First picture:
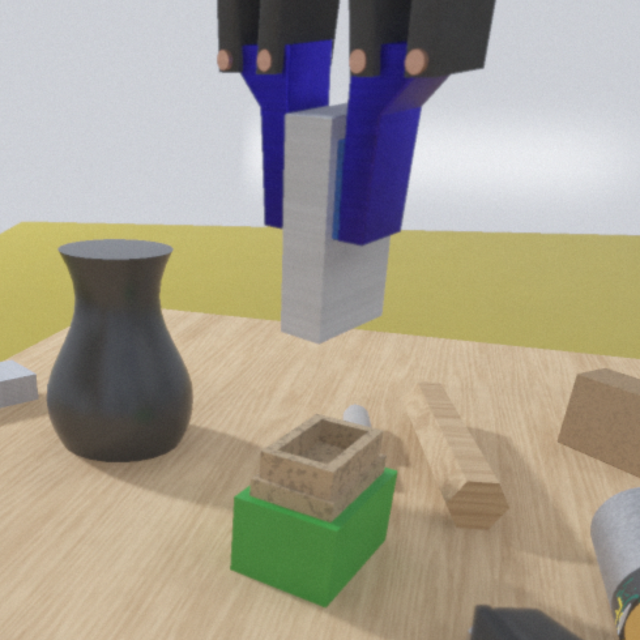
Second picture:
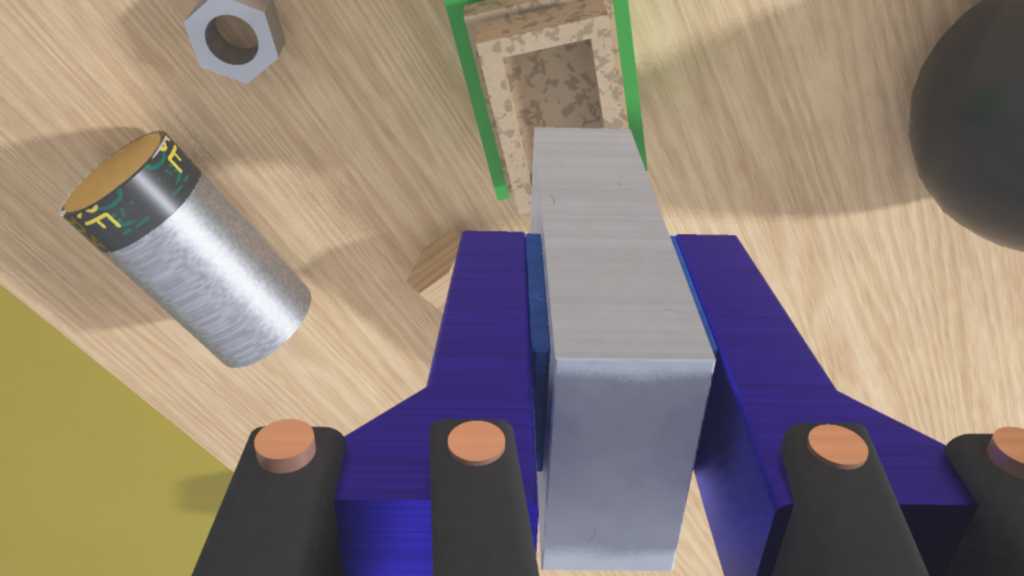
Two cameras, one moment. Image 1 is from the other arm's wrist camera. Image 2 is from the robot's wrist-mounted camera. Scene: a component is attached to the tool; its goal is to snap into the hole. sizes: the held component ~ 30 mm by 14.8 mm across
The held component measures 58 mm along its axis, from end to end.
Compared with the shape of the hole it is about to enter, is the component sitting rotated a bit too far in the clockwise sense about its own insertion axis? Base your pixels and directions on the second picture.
Yes
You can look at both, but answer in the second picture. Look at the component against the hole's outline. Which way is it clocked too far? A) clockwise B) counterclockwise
A
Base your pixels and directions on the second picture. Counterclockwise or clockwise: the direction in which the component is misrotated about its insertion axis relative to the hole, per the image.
clockwise
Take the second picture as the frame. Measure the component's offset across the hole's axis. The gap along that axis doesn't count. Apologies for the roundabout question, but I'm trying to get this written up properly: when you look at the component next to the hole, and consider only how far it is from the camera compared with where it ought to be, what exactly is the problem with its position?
It's too close to the camera
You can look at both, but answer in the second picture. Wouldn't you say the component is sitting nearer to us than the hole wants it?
Yes
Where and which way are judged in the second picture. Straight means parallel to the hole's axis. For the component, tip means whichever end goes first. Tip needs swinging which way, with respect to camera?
Toward the camera.
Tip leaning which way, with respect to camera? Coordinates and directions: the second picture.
Away from the camera.
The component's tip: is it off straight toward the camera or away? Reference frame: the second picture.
Away, by 7.3°.
